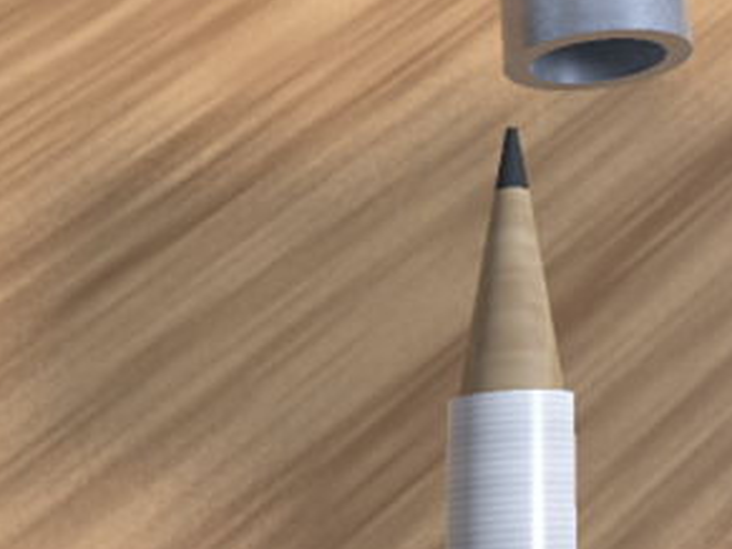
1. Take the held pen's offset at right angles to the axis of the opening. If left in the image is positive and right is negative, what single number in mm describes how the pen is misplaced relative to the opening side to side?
+6.4 mm

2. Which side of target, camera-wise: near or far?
Far.

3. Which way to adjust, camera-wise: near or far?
Near.

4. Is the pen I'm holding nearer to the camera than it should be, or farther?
It's farther than it should be.

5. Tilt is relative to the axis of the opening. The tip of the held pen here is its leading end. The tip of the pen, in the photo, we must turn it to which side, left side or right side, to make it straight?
left

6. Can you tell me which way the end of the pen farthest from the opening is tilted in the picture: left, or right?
Left

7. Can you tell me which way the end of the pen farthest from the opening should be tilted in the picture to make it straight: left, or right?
Right
